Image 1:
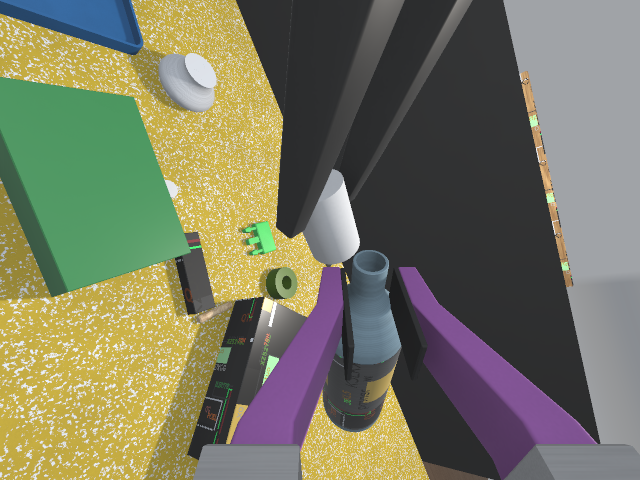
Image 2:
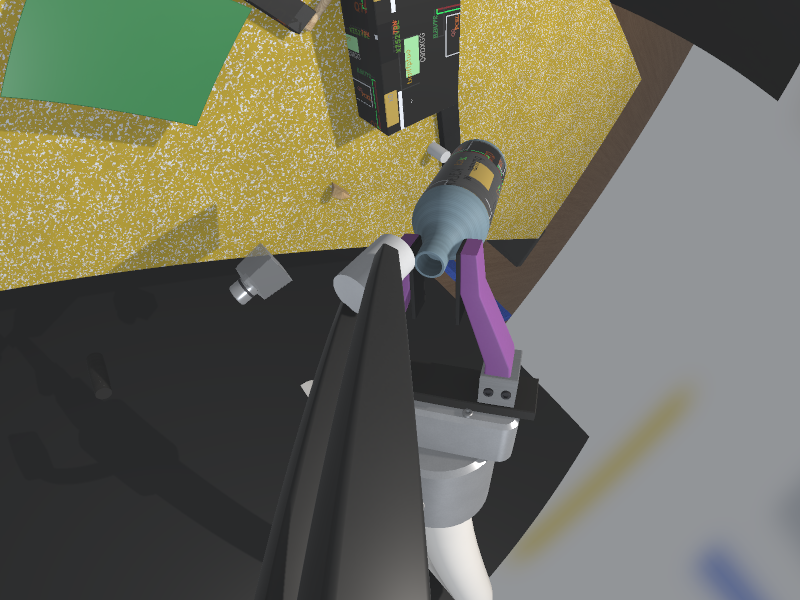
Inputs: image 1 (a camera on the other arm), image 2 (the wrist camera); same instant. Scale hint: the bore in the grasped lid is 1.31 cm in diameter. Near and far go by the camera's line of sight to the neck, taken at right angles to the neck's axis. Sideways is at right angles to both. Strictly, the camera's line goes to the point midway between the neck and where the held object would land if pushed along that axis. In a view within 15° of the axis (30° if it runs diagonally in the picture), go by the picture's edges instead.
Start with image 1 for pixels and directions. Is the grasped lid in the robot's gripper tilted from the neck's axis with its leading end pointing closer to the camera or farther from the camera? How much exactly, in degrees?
farther, 7 deg

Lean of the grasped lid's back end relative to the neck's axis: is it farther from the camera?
no

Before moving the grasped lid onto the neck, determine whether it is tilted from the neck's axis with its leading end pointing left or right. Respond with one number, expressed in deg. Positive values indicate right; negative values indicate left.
14

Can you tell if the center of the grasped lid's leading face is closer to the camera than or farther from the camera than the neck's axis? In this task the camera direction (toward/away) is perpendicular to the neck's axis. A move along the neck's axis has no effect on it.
farther

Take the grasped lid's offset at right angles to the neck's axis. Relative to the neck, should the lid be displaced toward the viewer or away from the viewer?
Toward the viewer
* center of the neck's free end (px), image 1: [370, 261]
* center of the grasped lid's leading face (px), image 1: [335, 245]
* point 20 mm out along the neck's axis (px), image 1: [377, 210]
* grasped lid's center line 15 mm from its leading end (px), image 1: [323, 212]
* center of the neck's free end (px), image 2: [429, 265]
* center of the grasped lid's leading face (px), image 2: [395, 253]
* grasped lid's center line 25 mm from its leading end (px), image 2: [352, 295]
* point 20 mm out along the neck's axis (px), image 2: [412, 298]
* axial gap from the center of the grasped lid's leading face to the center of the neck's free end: 2.4 mm
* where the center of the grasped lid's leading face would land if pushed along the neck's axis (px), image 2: [398, 249]
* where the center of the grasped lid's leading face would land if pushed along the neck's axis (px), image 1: [335, 250]
